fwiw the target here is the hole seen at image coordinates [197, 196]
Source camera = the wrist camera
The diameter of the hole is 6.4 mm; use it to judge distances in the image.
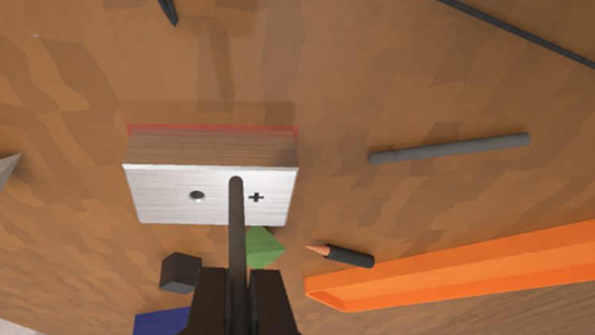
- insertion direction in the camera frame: [0.03, -0.75, 0.66]
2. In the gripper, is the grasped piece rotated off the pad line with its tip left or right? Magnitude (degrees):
0.9° left
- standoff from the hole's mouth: 3.7 mm
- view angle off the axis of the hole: 50.9°
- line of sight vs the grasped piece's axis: 47.1°
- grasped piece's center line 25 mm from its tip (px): (236, 229)
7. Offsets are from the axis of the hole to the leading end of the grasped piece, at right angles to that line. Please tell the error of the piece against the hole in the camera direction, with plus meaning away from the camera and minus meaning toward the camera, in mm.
-17.5 mm
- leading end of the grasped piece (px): (235, 177)
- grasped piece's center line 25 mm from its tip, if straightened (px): (236, 229)
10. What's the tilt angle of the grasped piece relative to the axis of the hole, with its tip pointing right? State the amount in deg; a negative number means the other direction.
-0.6
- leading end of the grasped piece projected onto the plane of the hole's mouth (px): (235, 170)
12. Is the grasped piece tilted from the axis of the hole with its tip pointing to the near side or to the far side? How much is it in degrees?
0.5° to the far side
